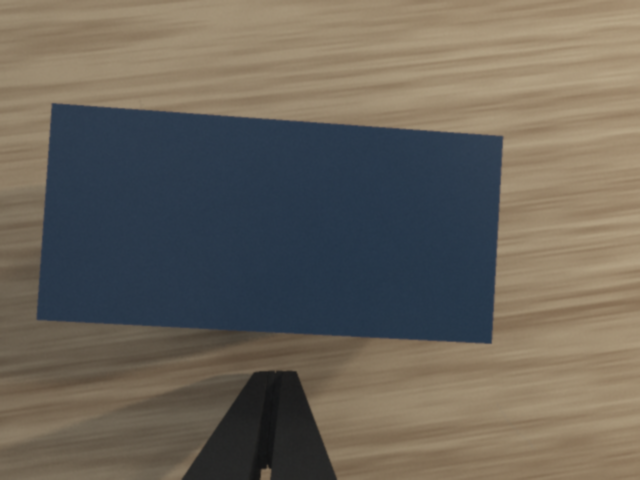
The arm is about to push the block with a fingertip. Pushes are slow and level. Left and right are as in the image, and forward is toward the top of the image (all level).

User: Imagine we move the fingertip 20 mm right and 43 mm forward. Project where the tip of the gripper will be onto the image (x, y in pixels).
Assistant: (336, 245)

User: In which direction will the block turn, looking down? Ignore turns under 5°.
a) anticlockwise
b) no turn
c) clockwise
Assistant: a
